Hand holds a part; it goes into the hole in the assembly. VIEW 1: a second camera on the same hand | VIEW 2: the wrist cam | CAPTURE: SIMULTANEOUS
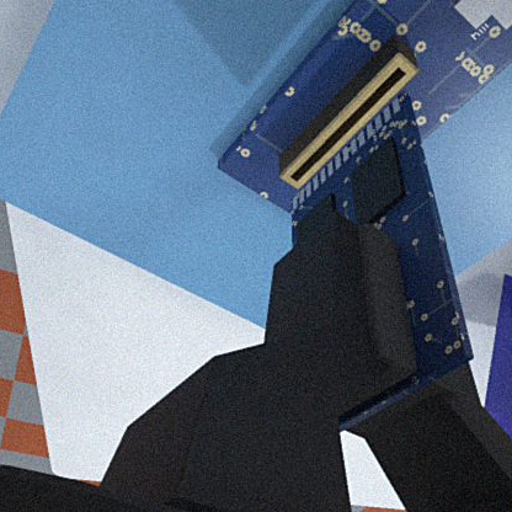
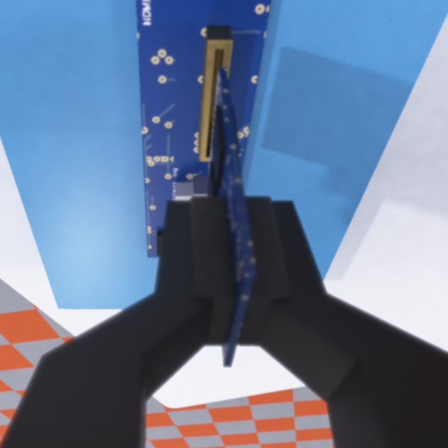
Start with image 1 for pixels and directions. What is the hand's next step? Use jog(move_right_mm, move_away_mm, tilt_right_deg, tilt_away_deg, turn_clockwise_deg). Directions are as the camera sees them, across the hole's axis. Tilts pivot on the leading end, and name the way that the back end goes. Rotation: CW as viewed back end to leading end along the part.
jog(0.0, 0.1, 0, 0, 0)
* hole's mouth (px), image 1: (343, 129)
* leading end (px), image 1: (345, 151)
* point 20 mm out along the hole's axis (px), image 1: (351, 198)
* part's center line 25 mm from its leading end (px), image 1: (356, 247)
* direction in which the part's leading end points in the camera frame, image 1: [0.01, -0.79, 0.62]
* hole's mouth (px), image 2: (213, 108)
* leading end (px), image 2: (216, 126)
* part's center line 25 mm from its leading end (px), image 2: (224, 202)
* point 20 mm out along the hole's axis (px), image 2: (219, 162)
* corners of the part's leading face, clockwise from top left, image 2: (218, 66), (226, 66), (214, 174), (207, 174)
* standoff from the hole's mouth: 7 mm
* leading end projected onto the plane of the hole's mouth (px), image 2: (214, 108)
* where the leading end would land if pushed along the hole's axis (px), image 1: (343, 128)
